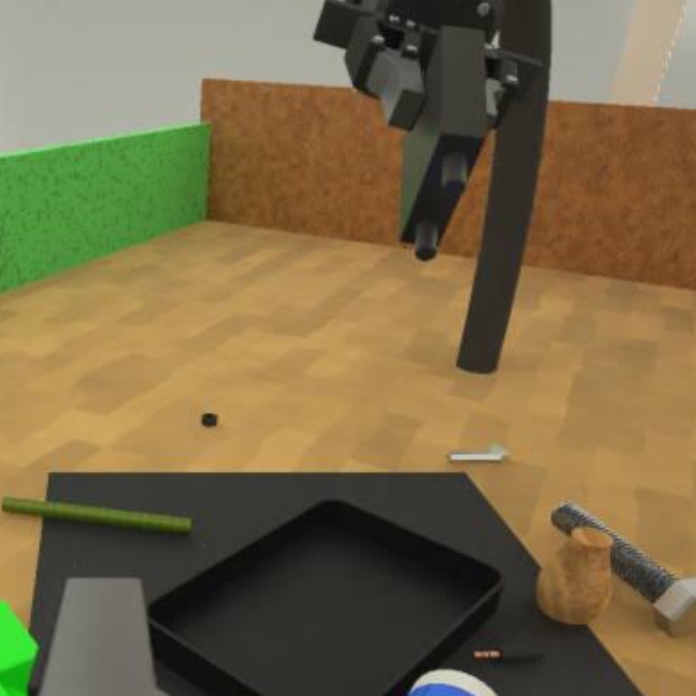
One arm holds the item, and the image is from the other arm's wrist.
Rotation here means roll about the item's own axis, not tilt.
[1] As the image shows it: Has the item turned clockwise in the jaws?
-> No

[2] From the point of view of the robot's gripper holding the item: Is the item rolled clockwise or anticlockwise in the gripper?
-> Clockwise
